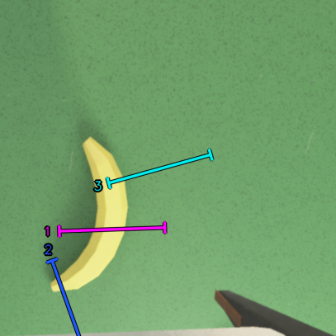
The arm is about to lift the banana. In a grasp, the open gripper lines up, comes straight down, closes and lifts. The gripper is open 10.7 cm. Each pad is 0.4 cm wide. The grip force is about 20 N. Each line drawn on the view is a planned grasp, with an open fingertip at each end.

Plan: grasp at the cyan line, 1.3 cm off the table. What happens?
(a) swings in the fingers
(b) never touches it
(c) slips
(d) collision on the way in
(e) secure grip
d
